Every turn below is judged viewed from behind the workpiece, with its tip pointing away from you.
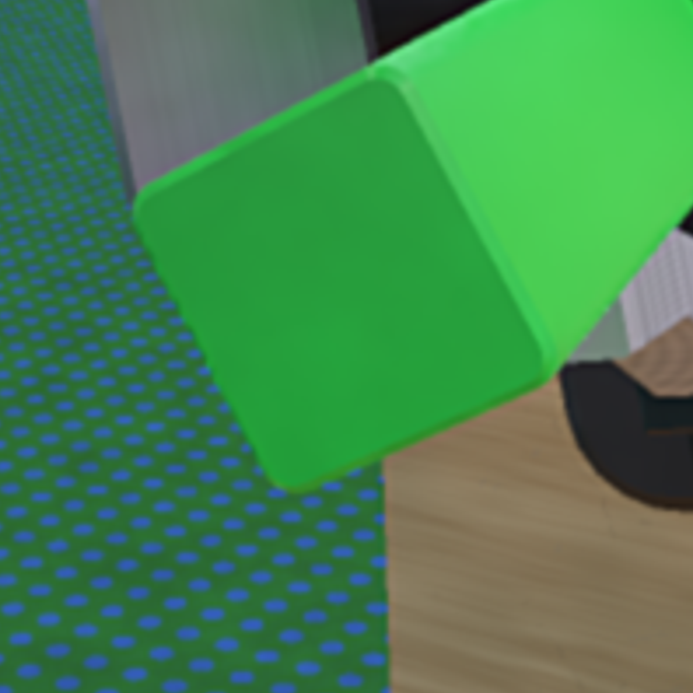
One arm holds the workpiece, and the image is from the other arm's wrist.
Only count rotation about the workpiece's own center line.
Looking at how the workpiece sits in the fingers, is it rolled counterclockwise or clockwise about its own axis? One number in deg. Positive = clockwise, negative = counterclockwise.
19
